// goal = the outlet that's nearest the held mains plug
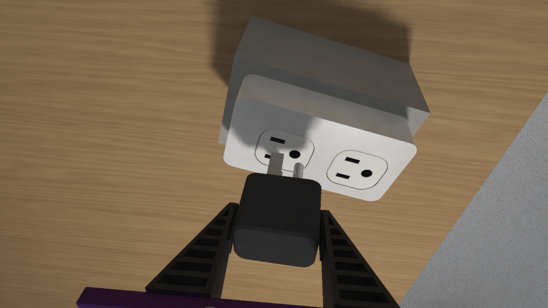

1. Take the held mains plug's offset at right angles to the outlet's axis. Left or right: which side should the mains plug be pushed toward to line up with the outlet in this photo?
left
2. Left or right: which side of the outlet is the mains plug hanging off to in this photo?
right
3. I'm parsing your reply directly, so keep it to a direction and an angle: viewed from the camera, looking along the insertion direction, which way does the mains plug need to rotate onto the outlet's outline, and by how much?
clockwise 12.7°
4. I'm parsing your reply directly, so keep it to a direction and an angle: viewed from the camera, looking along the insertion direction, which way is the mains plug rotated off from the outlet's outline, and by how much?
counterclockwise 12.7°
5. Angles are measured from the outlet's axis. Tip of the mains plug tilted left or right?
Right
